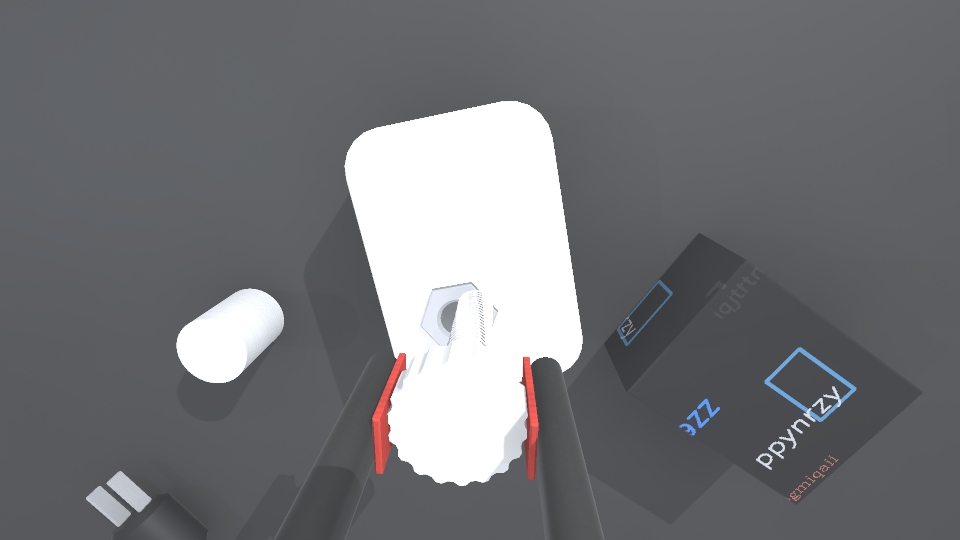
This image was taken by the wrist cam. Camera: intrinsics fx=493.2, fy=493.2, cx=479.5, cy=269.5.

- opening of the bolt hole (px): (458,319)
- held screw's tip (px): (475,306)
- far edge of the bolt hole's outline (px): (456,336)
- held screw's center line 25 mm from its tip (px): (469,346)
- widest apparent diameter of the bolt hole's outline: 37 px
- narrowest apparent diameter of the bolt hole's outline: 34 px
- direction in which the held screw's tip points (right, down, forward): [0.05, -0.29, 0.96]
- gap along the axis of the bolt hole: 3.0 mm
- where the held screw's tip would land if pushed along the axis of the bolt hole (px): (475,302)
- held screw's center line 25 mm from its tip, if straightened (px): (470,346)
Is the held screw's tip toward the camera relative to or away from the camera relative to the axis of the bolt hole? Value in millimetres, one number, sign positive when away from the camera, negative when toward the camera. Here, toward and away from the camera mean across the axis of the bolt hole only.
-6.1
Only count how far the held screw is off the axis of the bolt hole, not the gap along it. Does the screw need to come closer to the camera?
No.
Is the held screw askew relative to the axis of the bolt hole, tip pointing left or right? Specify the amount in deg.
1° right
